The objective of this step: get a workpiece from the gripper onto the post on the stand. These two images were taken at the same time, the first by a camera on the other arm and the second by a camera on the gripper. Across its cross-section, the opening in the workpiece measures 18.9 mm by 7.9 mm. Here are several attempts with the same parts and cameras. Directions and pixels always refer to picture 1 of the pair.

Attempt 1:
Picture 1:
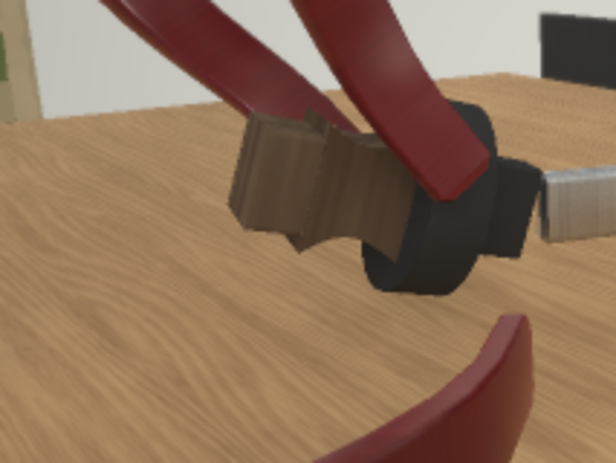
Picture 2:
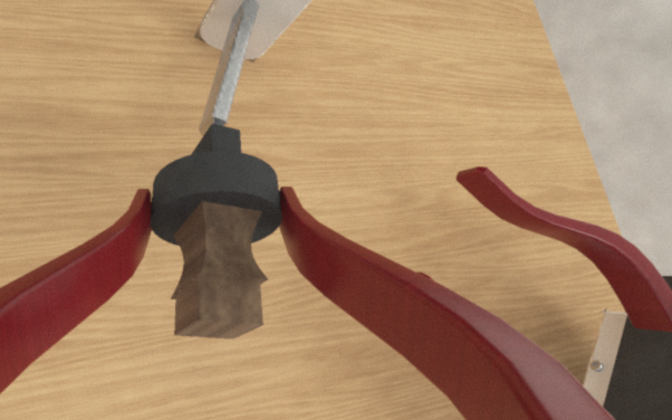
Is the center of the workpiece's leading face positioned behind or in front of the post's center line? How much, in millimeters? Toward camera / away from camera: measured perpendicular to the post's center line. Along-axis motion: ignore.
2.3 mm in front
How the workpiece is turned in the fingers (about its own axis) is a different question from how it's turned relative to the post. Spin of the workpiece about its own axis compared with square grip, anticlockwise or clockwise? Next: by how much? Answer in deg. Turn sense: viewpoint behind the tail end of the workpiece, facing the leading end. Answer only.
23° clockwise

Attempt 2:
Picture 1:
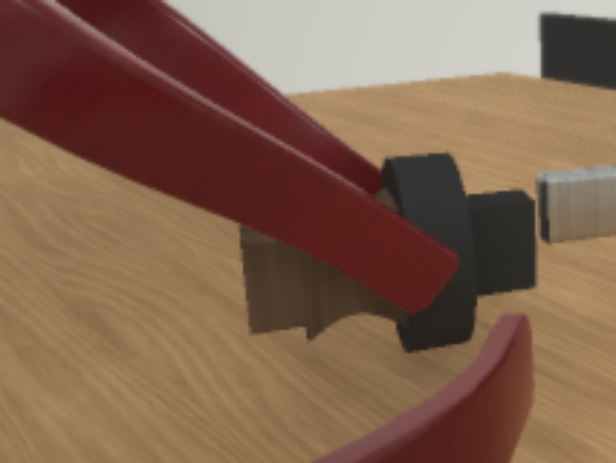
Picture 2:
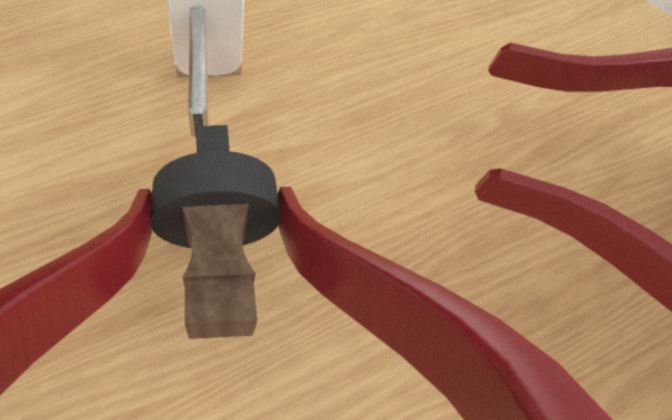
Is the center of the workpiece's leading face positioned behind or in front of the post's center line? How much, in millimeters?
2.6 mm in front
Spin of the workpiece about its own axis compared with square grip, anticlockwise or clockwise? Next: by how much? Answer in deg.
0°

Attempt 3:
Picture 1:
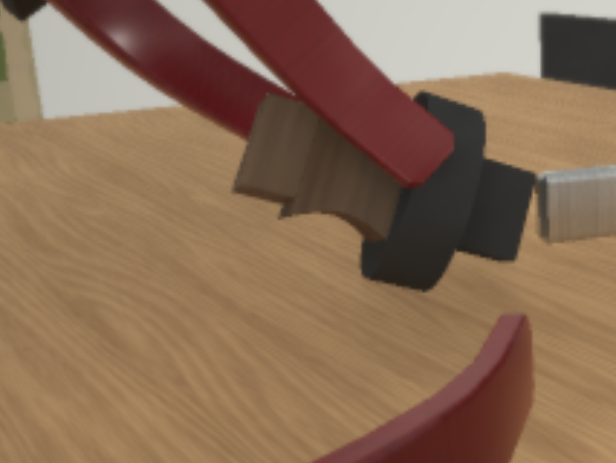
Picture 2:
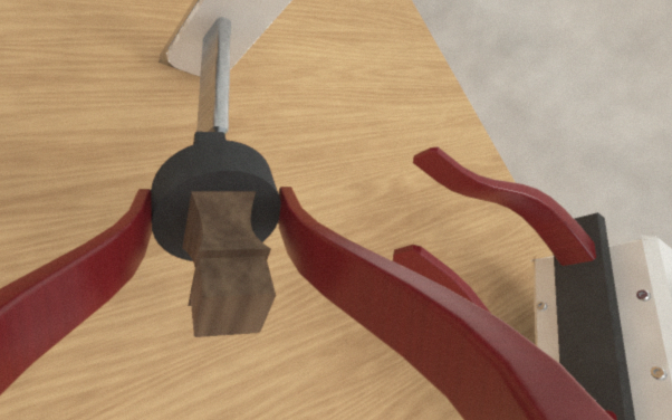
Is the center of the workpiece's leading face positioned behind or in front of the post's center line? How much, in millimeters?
1.5 mm behind
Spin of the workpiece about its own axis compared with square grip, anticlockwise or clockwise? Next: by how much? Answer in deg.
9° clockwise

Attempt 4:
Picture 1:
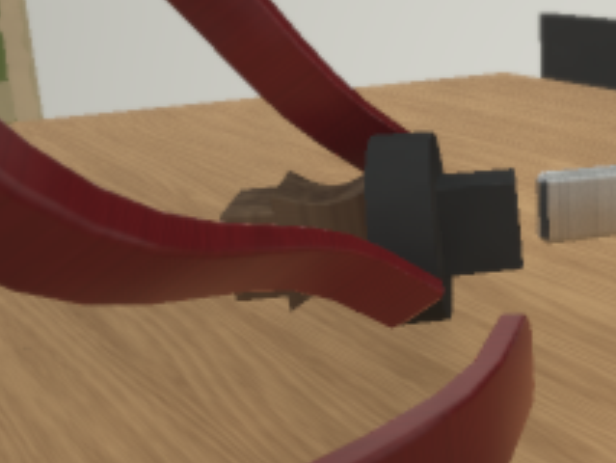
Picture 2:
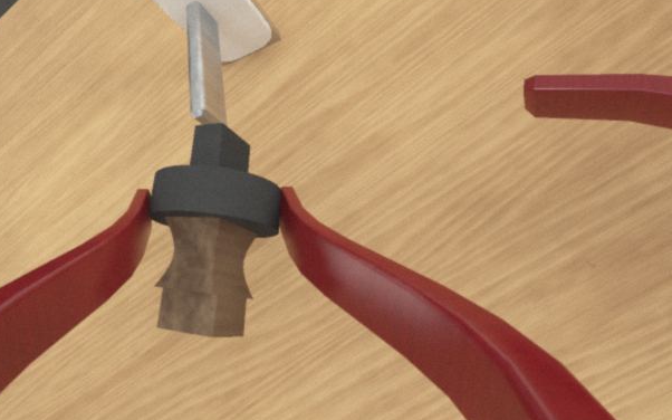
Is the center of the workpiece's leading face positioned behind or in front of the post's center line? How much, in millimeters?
5.0 mm in front
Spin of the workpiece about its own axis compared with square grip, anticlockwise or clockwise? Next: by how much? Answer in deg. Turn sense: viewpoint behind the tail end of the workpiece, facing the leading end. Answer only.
29° anticlockwise

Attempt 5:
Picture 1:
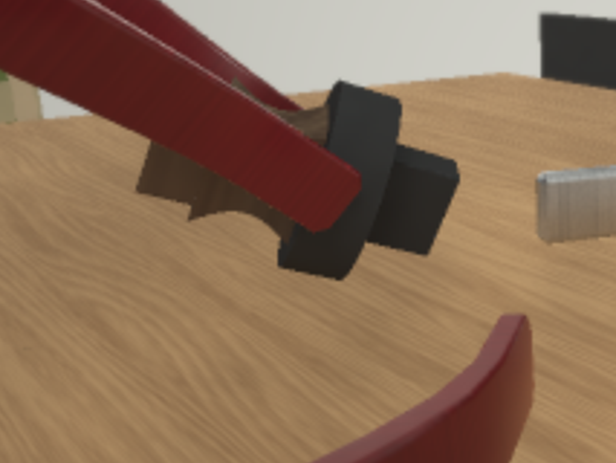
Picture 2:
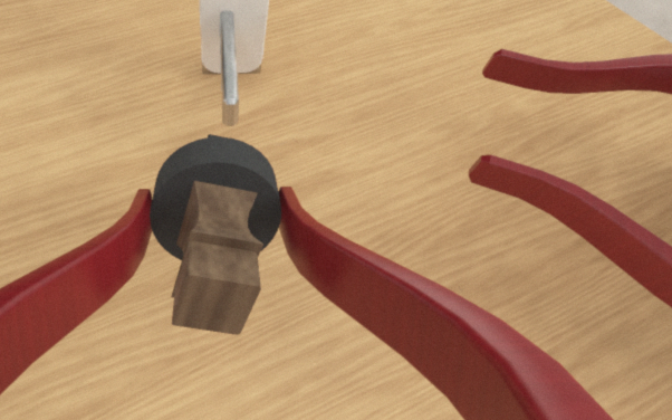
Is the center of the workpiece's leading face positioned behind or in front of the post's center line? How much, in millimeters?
5.8 mm behind
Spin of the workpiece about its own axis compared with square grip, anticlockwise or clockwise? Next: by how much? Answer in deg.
14° clockwise
